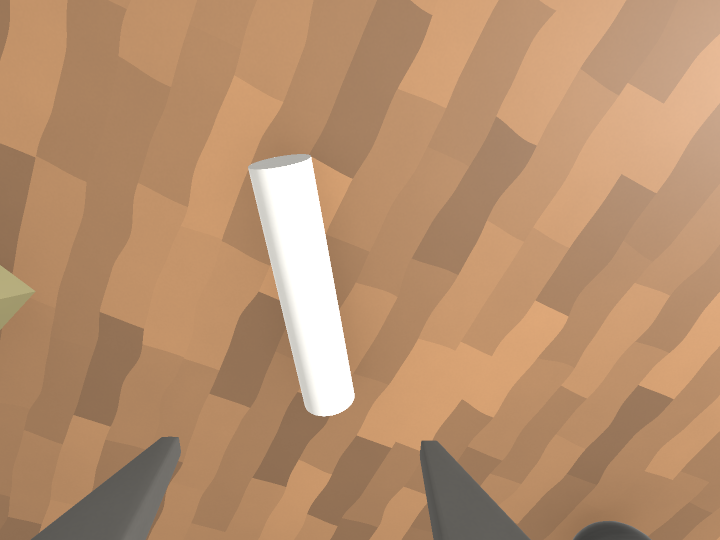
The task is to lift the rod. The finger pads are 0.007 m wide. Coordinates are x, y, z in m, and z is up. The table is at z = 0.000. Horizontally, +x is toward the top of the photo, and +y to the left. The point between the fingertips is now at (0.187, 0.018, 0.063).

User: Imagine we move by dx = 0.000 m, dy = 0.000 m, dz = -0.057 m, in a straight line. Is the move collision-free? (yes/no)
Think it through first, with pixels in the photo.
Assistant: Path of the gripper's tip: (301, 446) to (316, 329)
Height above the table: 0.063 m to 0.006 m
Nothing is in the way.
Answer: yes

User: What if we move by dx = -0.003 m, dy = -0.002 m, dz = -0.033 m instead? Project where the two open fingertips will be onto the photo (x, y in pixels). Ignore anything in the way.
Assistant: (221, 374) and (411, 377)

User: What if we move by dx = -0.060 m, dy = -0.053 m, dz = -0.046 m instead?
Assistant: (378, 473) and (530, 475)

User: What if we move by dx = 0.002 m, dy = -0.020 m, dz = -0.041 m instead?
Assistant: (280, 347) and (463, 351)

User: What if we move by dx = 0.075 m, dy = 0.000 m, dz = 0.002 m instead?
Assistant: (113, 139) and (442, 151)

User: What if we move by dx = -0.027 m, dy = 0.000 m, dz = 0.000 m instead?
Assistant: (195, 520) and (415, 522)

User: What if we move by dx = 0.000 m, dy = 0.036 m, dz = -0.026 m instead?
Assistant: (87, 383) and (290, 386)

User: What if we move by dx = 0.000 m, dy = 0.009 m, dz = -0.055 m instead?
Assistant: (205, 332) and (375, 335)

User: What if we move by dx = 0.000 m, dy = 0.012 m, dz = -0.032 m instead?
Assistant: (176, 369) and (370, 372)
